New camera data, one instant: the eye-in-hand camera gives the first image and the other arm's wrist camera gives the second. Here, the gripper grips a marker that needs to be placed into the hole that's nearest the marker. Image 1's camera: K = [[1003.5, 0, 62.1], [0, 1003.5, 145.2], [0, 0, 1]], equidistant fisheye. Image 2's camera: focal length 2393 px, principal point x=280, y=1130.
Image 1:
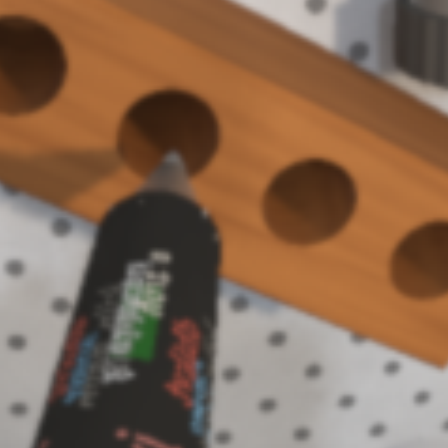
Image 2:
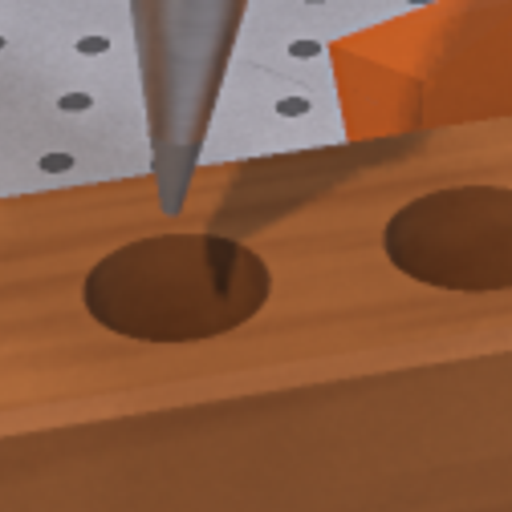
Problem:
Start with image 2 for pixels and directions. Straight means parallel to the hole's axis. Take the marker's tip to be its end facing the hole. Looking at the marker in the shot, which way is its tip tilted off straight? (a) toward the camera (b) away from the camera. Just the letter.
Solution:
a
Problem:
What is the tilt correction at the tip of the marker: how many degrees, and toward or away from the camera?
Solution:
4° away from the camera
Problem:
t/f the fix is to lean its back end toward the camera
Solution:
true
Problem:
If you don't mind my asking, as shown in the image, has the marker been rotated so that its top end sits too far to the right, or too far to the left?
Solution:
Its top end sits 9° too far to the right.
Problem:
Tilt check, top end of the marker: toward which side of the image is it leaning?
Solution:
Right
